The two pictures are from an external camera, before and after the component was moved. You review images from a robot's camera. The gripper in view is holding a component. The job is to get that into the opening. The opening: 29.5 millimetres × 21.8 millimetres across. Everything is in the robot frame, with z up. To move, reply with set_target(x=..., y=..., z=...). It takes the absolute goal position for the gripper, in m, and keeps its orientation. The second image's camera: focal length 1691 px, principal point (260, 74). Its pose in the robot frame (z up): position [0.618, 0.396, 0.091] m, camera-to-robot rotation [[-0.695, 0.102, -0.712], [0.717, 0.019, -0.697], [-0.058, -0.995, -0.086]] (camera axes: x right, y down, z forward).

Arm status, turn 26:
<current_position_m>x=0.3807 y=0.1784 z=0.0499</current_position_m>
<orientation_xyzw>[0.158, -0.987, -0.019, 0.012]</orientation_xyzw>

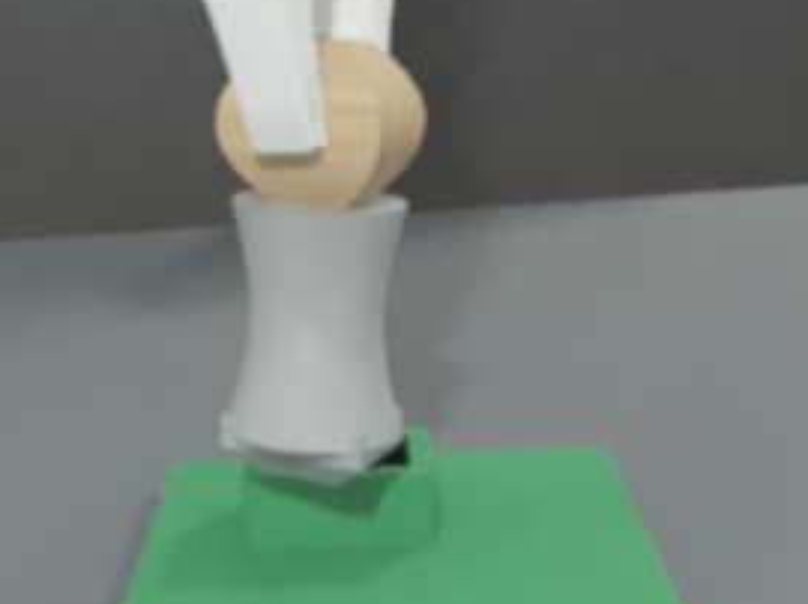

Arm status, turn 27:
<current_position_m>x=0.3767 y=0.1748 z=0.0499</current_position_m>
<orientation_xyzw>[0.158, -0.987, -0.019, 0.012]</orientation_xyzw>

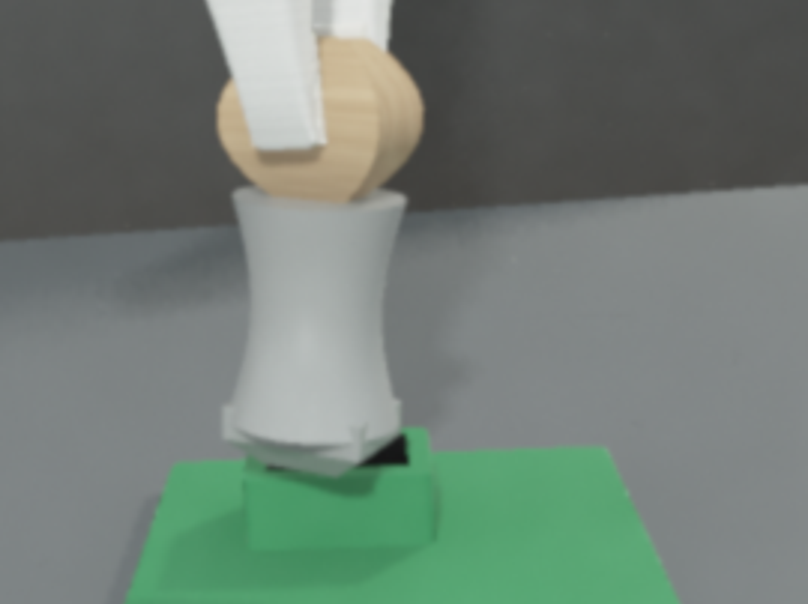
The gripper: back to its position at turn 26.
set_target(x=0.3807, y=0.1784, z=0.0499)
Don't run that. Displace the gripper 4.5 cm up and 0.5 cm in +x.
set_target(x=0.3817, y=0.1748, z=0.0949)
